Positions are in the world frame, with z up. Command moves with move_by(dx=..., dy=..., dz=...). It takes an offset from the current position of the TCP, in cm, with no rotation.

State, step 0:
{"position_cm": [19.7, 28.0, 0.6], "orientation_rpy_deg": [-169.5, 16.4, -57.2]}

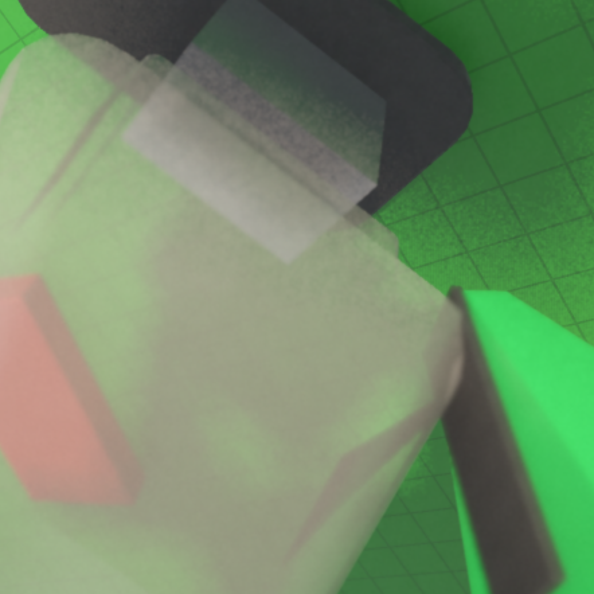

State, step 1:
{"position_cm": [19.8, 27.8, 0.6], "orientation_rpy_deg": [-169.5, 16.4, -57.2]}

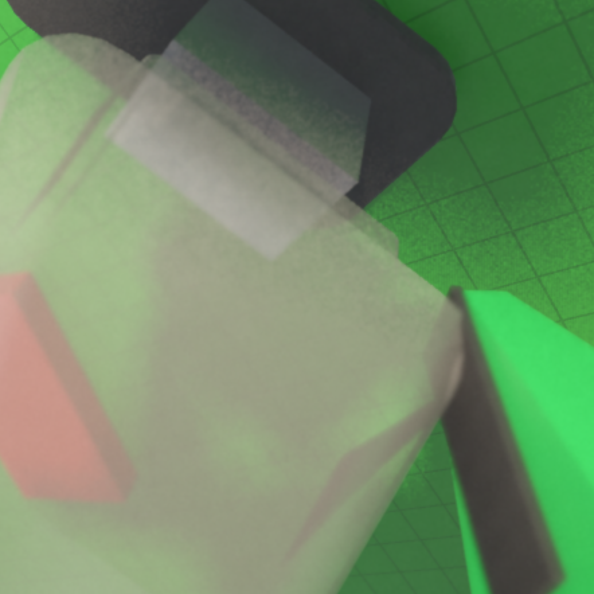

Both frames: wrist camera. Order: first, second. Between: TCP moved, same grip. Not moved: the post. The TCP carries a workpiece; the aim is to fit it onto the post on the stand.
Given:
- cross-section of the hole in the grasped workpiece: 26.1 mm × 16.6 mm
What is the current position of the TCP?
[19.8, 27.8, 0.6]
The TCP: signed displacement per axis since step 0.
[0.1, -0.2, 0.0]
